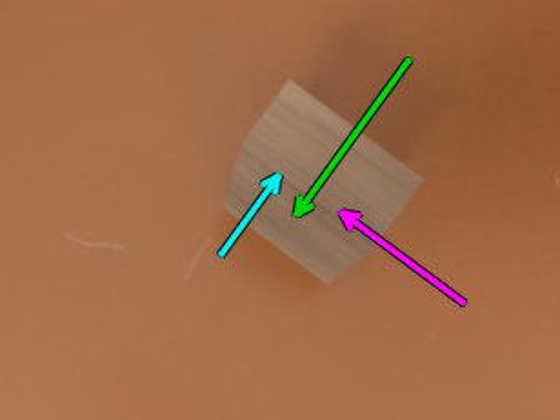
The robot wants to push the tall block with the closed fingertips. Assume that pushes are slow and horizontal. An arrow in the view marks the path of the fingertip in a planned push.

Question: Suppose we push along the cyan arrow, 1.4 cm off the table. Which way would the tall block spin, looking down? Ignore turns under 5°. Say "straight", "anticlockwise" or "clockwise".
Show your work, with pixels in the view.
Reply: The push goes from (221, 254) to (277, 176).
In the view, it goes mostly up.
The center of mass is at (311, 194). Projected to the push's height, it's at (301, 208).
The push's line passes left of the center of mass.
Pushing up, left of the center of mass, turns it clockwise.
Answer: clockwise
